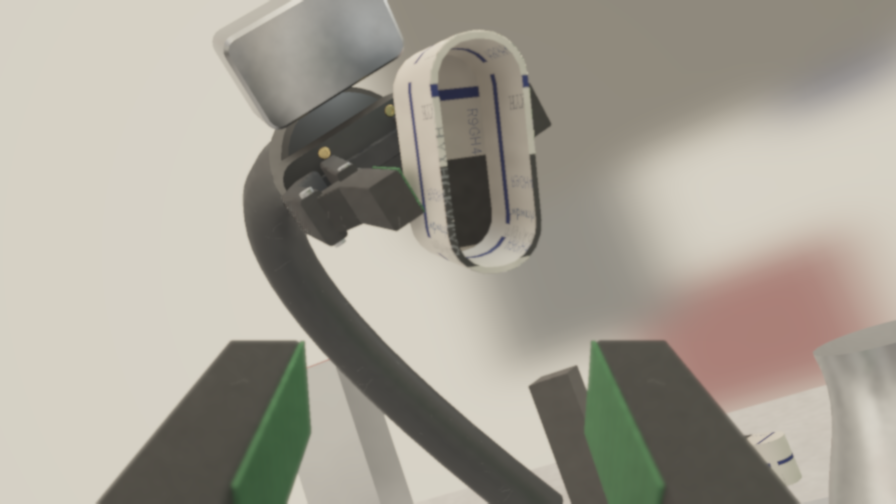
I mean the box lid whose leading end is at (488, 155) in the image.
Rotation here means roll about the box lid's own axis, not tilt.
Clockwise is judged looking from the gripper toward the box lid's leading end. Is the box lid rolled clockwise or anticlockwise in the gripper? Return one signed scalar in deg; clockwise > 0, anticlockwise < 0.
-25
